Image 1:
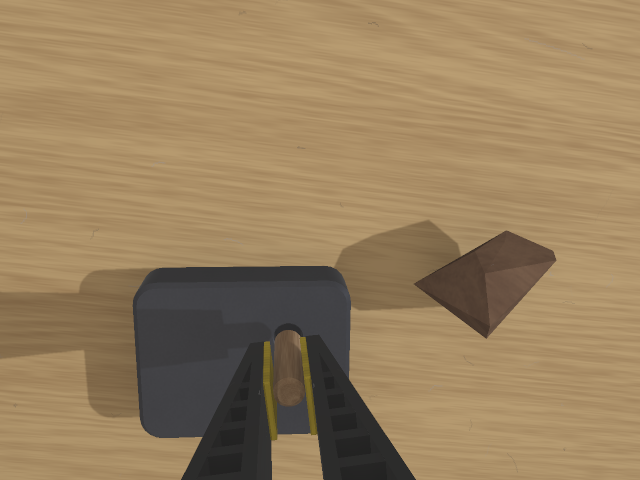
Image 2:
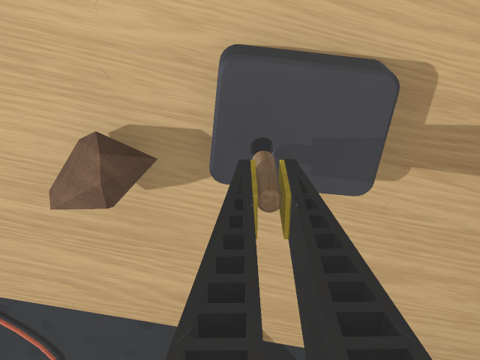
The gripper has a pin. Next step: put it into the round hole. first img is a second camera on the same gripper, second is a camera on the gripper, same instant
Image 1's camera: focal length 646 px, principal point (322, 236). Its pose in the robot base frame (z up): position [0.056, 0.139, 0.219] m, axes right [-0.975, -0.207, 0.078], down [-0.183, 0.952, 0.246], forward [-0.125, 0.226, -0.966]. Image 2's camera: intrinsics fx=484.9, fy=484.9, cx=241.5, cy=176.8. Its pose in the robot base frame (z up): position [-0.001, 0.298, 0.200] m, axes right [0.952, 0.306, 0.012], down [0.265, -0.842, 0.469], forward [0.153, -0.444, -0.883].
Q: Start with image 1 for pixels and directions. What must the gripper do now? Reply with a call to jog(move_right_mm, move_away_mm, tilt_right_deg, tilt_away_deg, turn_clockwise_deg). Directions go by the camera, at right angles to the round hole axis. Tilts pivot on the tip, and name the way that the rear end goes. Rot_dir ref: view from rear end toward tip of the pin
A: jog(0.0, 1.6, 1, -1, 0)
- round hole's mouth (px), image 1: (287, 337)
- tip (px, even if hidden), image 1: (288, 341)
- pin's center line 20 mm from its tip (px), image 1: (288, 369)
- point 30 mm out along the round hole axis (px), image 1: (290, 378)
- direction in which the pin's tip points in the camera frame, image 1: [-0.06, -0.26, 0.96]
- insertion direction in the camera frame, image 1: [-0.08, -0.25, 0.97]
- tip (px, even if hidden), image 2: (262, 159)
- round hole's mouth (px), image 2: (262, 148)
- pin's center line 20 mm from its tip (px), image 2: (266, 182)
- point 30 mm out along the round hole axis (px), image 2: (266, 183)
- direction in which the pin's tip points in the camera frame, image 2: [-0.03, -0.46, 0.89]
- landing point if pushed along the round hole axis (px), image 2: (262, 152)
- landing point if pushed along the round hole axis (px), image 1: (287, 332)

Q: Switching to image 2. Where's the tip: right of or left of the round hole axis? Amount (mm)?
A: 0 mm
